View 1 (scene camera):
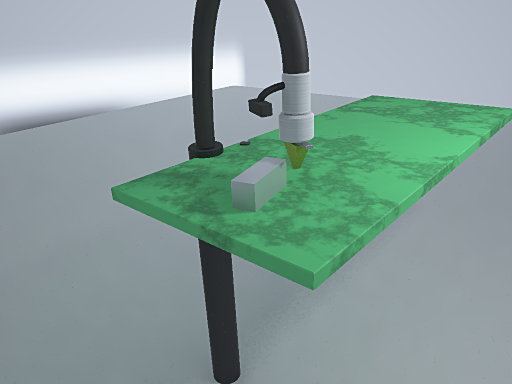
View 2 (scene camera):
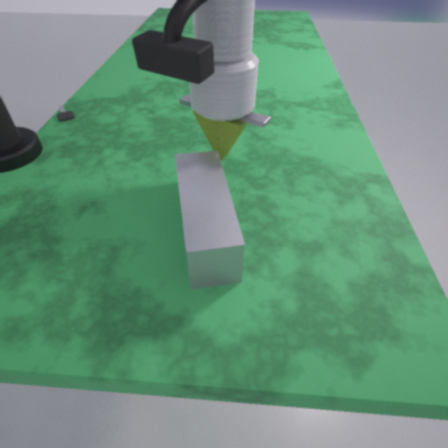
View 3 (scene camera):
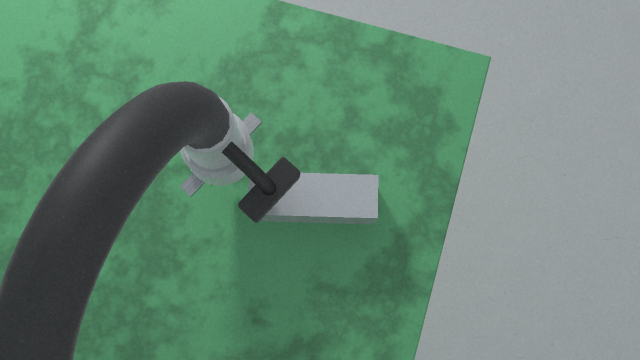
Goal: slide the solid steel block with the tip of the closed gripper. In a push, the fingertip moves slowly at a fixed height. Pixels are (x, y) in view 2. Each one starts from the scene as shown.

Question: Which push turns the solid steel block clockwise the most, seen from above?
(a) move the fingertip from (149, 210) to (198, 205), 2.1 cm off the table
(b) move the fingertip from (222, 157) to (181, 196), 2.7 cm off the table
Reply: (a)

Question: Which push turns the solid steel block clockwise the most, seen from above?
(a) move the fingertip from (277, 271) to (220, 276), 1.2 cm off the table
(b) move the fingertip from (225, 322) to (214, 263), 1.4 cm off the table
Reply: (a)

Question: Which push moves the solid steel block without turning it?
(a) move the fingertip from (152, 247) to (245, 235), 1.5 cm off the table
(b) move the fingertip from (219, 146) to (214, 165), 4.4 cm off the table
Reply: (b)
